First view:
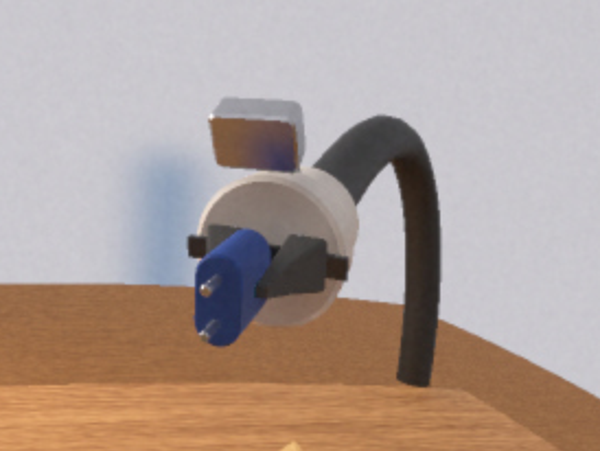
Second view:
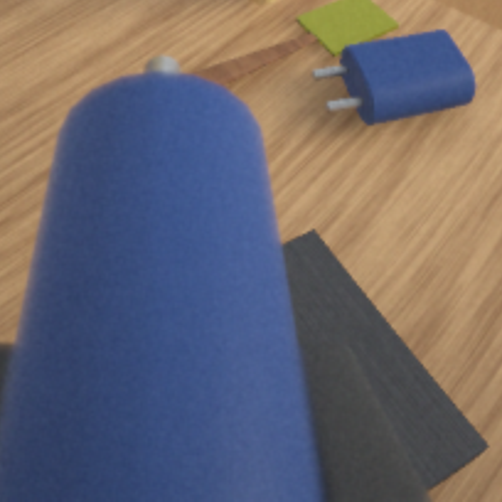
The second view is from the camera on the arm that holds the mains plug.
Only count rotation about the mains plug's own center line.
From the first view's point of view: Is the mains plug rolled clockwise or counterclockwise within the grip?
clockwise
